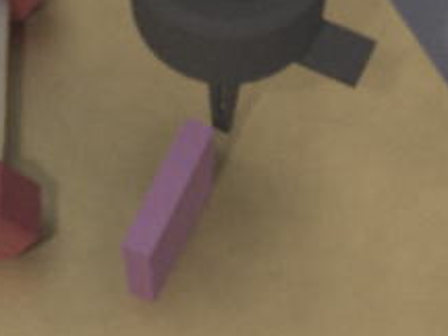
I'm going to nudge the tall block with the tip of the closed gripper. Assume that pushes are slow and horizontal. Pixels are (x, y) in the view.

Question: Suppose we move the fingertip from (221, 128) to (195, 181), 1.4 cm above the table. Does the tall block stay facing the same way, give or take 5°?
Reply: Yes.

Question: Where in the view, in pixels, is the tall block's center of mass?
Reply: (169, 214)
